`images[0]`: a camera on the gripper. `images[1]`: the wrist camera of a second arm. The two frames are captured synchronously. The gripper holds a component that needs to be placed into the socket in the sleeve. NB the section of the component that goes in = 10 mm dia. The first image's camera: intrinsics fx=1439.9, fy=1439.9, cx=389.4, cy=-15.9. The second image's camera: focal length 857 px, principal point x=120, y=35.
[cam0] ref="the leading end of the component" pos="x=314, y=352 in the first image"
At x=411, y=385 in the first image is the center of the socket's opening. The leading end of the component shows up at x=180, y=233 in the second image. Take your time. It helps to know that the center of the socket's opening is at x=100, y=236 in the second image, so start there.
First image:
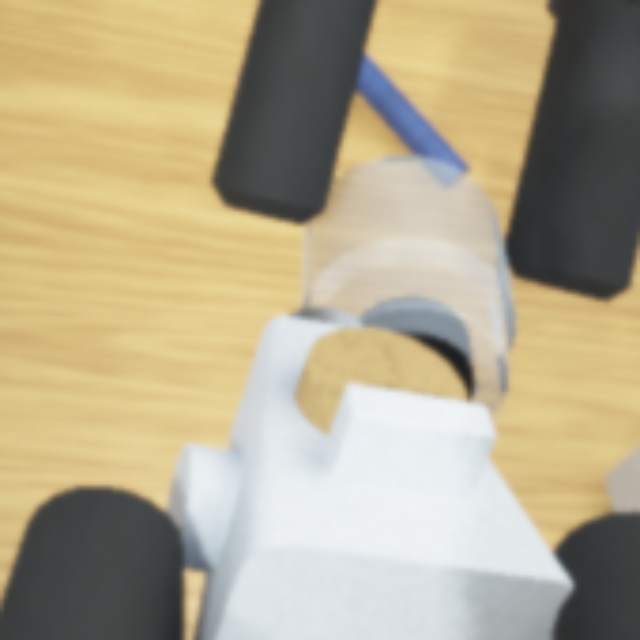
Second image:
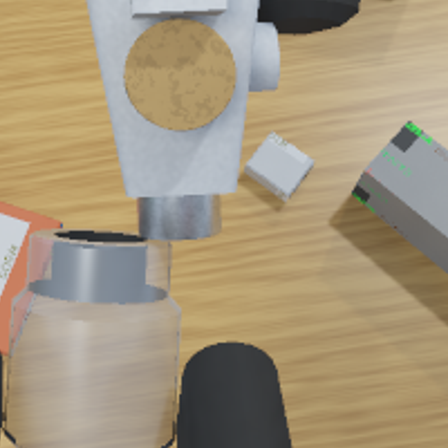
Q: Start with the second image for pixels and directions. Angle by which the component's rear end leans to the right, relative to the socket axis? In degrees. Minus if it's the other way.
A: -6
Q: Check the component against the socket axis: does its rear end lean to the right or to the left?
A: Left
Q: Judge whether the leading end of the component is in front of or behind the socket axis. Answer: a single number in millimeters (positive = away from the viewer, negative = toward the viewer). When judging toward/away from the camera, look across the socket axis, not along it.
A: -1
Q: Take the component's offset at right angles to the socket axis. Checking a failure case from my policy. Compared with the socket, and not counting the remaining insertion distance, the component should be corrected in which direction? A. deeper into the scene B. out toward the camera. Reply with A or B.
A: A
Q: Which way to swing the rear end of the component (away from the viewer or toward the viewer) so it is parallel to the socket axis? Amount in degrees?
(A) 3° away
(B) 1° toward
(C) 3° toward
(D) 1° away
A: A
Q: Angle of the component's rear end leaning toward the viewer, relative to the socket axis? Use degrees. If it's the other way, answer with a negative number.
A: 3
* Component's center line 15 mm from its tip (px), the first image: x=334, y=474
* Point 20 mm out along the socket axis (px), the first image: x=422, y=559
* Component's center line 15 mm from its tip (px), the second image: x=173, y=107
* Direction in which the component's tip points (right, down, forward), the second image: [0.05, 1.00, -0.07]
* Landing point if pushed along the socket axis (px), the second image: x=179, y=243
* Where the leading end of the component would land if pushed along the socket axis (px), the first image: x=314, y=344
